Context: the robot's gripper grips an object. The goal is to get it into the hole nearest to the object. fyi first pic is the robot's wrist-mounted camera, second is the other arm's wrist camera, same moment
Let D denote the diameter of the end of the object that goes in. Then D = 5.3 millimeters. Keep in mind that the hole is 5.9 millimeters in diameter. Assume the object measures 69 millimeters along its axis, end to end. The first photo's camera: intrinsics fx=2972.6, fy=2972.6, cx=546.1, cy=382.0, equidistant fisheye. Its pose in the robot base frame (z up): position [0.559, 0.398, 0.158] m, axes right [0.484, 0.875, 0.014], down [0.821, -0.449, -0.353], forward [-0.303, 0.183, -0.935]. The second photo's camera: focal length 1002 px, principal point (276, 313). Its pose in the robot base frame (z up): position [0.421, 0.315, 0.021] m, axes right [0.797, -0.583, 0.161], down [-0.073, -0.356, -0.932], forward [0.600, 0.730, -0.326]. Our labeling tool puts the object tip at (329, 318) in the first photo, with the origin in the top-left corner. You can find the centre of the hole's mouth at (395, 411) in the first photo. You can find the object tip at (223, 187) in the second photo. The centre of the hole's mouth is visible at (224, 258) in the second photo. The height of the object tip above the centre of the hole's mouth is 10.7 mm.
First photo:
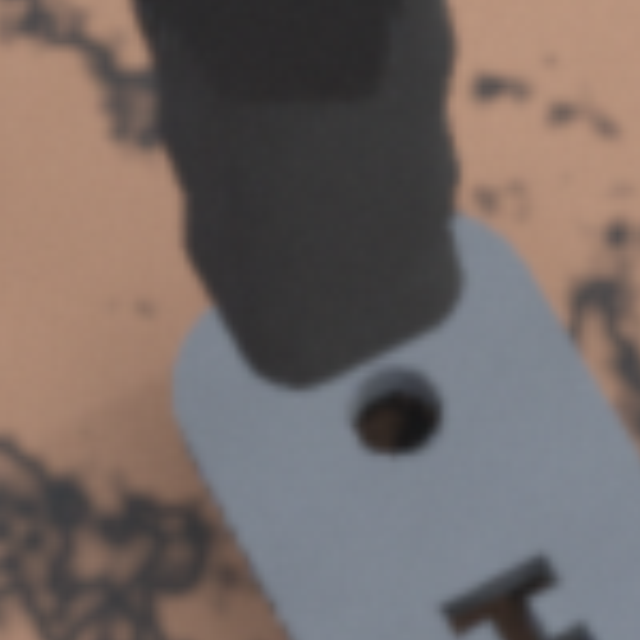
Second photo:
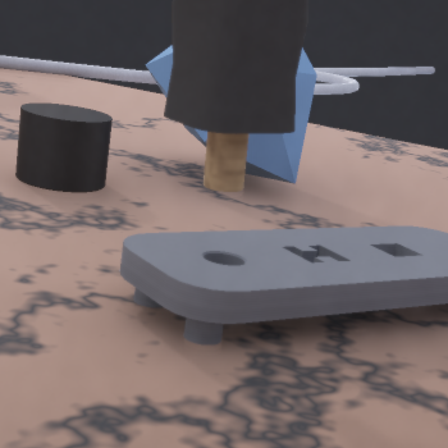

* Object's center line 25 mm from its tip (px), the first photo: (303, 118)
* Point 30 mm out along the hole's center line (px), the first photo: (376, 219)
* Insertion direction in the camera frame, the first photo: [-0.01, 0.35, 0.94]
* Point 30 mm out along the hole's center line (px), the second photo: (258, 36)
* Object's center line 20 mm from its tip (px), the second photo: (238, 30)
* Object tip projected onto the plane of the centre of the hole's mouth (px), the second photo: (211, 264)
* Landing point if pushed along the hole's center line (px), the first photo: (338, 380)

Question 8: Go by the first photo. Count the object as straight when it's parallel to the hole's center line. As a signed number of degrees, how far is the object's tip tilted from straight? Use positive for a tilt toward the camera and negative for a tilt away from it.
+3°

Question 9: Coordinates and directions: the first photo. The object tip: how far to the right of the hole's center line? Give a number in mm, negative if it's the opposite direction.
-3

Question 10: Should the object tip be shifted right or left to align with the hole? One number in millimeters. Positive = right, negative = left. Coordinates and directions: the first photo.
3

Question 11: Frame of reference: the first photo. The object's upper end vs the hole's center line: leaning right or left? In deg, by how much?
0°

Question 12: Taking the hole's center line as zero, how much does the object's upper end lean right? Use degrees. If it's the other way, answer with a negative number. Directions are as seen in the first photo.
0

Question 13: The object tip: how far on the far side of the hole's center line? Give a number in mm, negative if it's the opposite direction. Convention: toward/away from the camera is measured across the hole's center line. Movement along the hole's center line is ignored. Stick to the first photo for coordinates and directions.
2
